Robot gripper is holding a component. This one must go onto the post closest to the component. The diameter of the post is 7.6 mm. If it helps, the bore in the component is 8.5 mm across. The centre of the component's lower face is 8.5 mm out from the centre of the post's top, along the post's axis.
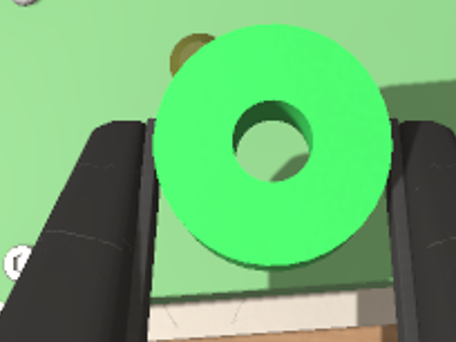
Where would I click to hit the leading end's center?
(272,157)
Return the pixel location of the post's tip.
(197,59)
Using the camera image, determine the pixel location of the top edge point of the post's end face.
(197,41)
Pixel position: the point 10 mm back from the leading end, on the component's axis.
(272,145)
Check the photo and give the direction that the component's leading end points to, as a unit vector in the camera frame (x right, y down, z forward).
[0.00, 0.35, 0.94]
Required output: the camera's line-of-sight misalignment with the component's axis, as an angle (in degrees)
8 degrees
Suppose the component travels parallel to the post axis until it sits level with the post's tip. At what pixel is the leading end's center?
(276,167)
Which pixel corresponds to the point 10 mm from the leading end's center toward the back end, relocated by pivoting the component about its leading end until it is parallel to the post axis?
(266,144)
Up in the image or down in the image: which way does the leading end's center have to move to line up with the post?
up
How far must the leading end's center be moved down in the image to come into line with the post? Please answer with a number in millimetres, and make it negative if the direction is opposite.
-13.5
